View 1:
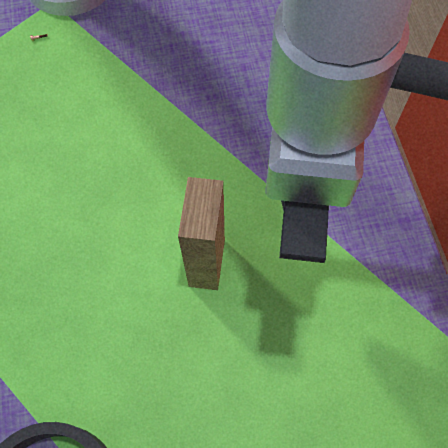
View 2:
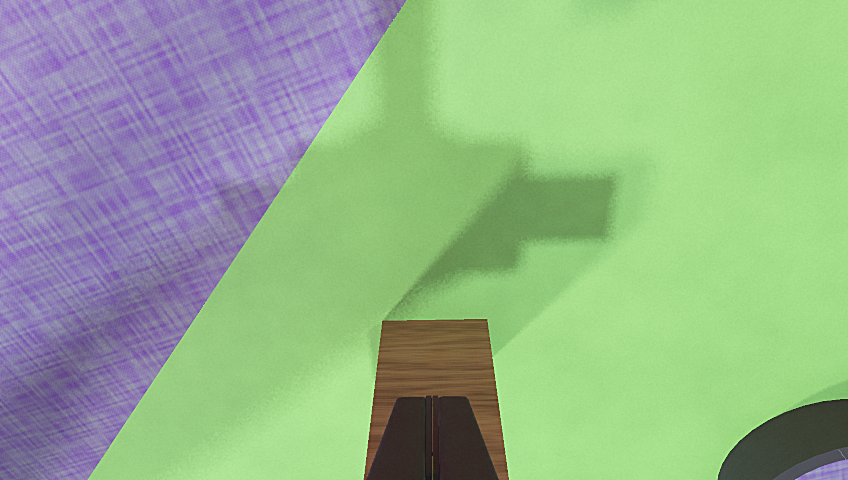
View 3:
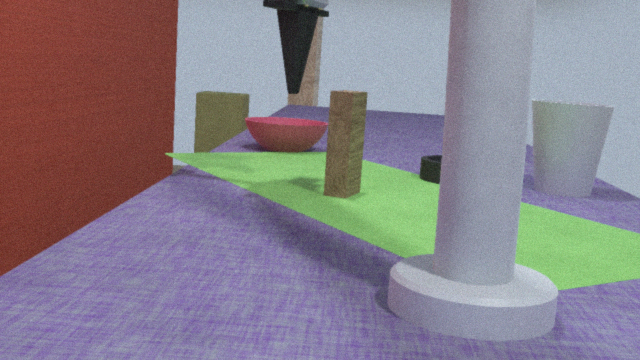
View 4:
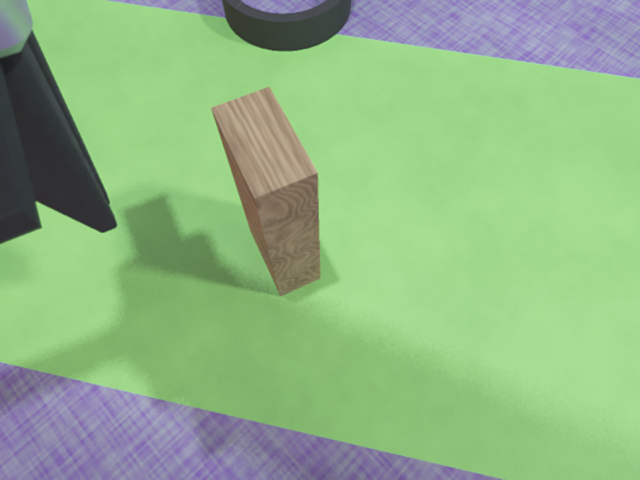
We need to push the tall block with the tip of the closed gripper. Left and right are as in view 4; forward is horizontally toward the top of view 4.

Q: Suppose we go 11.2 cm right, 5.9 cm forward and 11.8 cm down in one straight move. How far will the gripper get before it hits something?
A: About 5.4 cm
